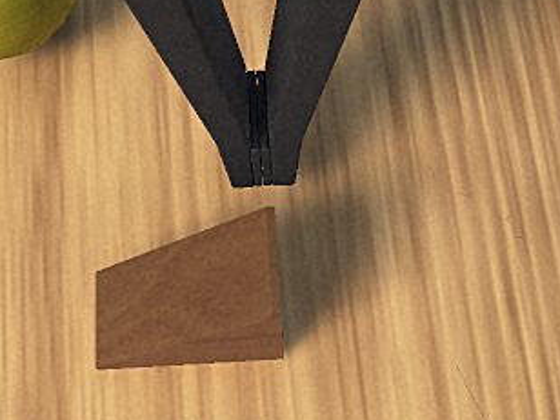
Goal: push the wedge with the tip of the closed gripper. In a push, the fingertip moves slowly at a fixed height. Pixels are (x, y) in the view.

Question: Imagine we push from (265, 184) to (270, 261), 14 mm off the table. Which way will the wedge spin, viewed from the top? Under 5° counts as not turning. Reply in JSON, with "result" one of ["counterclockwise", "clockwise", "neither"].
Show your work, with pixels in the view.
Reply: In the view, it goes mostly down.
The center of mass is at (210, 300).
The push's line passes right of the center of mass.
Pushing down, right of the center of mass, turns it clockwise.
Answer: {"result": "clockwise"}
